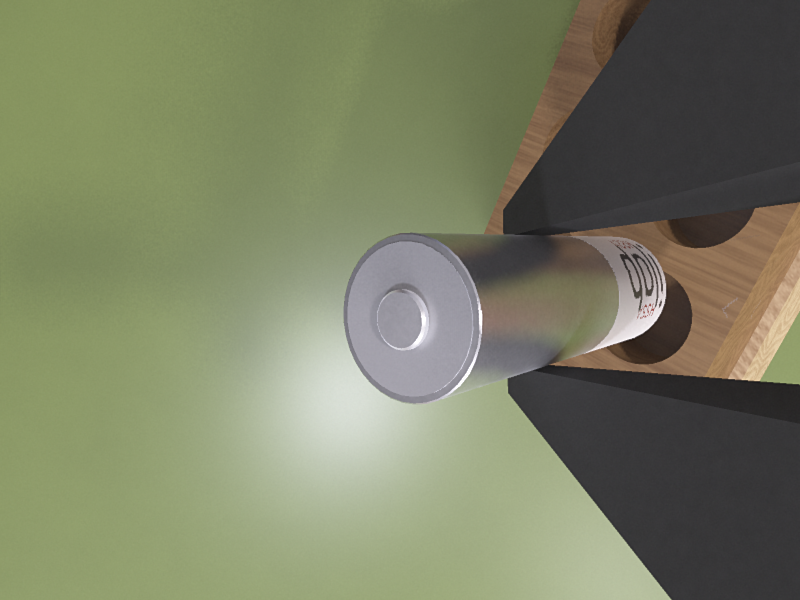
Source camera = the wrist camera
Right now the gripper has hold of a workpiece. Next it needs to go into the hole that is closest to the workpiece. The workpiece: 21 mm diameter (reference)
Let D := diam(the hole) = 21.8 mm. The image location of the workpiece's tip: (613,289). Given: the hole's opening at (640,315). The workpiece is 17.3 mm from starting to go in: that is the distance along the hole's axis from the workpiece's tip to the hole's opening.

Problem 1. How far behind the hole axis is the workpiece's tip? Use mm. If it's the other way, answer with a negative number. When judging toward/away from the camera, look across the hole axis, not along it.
-0.5
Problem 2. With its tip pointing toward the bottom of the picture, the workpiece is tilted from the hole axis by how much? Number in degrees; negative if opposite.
-3
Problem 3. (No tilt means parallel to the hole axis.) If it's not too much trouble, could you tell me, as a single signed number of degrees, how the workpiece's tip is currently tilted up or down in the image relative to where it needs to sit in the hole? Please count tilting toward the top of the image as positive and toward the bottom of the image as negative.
+3°
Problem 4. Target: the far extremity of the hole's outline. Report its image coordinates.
(593,316)
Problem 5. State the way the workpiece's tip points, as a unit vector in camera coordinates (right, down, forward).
[0.61, -0.07, 0.79]
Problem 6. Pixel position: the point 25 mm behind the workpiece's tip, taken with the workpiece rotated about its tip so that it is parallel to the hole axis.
(560,288)
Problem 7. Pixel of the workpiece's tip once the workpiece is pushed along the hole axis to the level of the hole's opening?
(641,289)
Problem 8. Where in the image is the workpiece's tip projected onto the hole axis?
(612,318)
